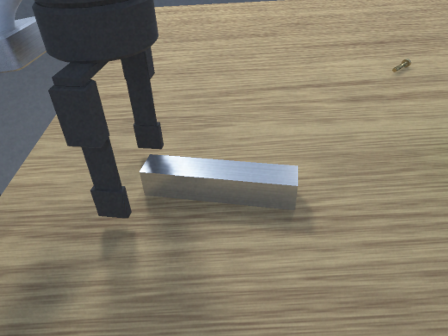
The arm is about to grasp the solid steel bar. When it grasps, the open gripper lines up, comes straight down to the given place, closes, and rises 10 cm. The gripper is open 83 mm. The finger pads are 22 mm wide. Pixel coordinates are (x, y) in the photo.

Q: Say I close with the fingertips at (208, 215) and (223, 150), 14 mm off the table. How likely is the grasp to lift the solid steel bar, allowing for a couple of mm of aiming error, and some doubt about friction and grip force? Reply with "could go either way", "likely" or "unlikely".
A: likely
